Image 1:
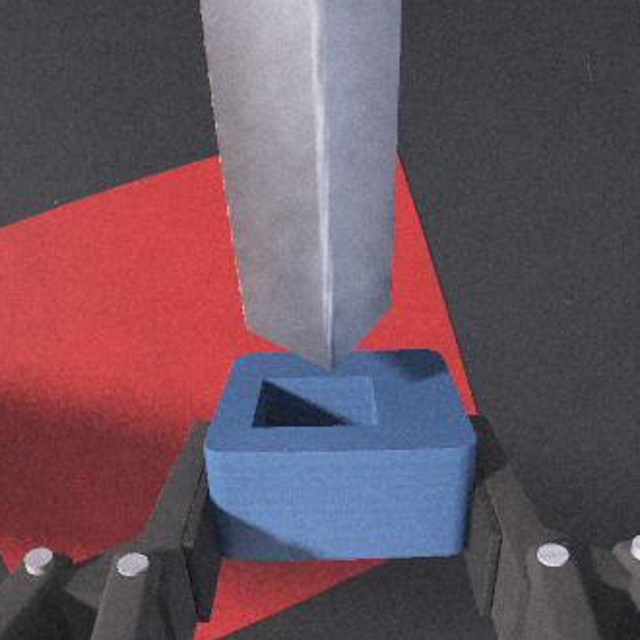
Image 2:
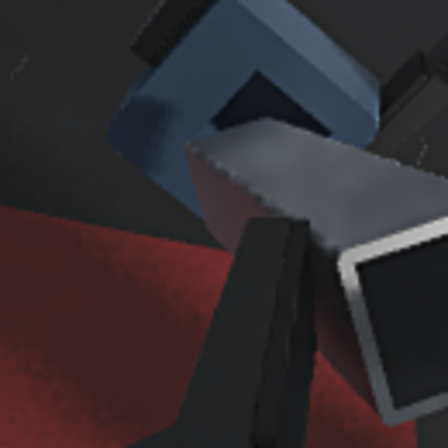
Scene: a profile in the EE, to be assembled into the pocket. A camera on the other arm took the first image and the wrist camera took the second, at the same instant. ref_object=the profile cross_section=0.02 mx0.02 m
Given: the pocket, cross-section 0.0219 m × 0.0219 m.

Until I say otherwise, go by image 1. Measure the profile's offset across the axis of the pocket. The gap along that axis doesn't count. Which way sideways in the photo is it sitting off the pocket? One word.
right

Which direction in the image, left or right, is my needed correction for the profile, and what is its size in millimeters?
Left, 1 mm

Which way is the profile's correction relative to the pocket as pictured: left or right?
Left

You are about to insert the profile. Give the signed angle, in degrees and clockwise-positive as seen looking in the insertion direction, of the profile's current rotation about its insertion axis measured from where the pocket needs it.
+35°

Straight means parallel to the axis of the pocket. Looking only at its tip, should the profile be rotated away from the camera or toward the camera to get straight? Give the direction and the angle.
Toward the camera, 26°

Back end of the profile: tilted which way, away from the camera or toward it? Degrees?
Toward the camera, 26°

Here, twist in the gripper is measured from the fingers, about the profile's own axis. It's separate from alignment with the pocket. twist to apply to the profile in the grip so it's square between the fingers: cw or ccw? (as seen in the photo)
cw

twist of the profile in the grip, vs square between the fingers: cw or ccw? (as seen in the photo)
ccw

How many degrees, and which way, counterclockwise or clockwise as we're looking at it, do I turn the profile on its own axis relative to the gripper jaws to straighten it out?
14 degrees clockwise

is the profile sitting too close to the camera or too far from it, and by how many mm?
too far from the camera, 4 mm

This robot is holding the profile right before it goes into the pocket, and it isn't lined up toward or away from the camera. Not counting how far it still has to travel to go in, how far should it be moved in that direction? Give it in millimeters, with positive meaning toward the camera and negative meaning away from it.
+4 mm

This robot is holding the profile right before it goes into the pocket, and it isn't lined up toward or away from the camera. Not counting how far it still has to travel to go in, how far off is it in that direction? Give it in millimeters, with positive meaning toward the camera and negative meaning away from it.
-4 mm
